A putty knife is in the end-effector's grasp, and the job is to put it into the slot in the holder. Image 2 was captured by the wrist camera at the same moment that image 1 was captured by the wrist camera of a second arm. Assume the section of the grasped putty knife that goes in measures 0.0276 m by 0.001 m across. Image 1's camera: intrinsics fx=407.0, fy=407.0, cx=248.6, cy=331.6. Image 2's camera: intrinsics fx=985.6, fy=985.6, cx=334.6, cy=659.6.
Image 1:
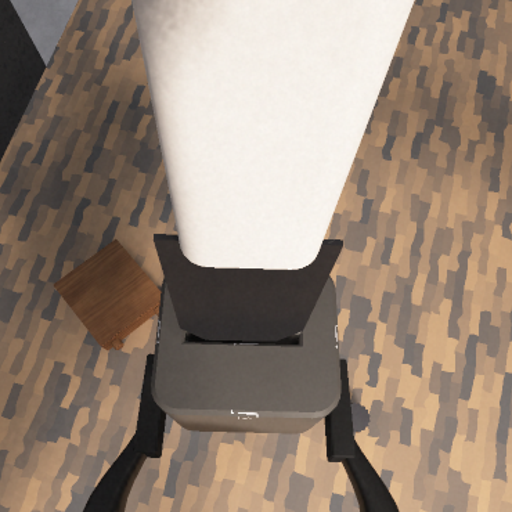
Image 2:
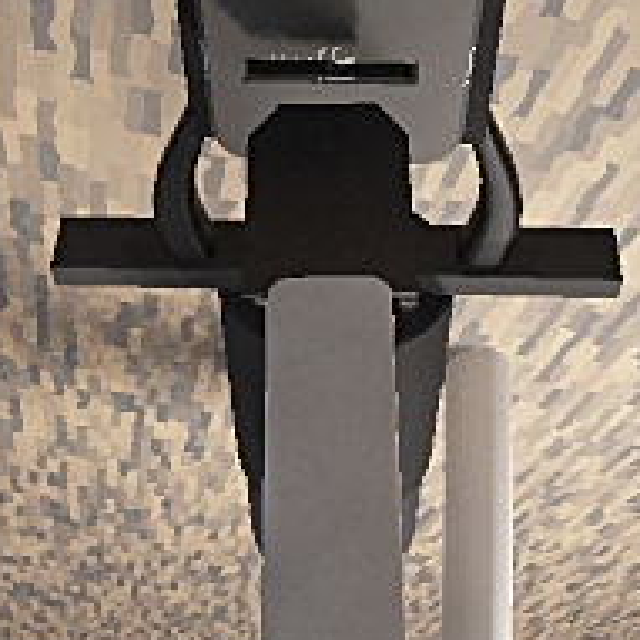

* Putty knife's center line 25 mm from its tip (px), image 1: (244, 293)
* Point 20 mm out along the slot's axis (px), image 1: (241, 305)
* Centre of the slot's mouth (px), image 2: (329, 71)
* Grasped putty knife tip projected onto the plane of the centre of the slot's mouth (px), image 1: (240, 346)
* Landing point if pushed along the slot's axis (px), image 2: (328, 84)
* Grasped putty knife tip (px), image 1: (240, 339)

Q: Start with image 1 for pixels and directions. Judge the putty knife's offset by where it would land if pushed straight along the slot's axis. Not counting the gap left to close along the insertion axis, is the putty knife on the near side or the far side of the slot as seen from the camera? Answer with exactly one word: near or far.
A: near

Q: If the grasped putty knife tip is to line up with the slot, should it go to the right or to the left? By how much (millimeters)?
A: 0 mm
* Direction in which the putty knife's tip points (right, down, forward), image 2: [-0.01, -0.92, 0.38]
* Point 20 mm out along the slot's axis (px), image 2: (326, 157)
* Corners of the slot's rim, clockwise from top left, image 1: (185, 330), (299, 333), (299, 343), (184, 340)
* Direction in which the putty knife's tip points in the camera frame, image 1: [-0.05, 0.36, 0.93]

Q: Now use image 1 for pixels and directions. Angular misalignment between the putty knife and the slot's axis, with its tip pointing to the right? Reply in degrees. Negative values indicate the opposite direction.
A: -2

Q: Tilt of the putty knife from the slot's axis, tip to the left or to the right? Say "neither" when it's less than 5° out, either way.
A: neither

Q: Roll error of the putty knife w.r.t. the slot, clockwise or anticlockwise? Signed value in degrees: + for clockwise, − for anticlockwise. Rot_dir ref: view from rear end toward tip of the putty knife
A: -1

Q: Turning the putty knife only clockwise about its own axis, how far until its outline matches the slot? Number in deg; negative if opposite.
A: +1
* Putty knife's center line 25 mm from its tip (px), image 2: (328, 212)
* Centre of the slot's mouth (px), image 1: (242, 337)
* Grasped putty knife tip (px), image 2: (327, 104)

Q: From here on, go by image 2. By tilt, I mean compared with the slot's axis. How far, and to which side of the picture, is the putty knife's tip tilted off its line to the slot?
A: 2° to the left

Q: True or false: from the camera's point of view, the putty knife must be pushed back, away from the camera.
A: False
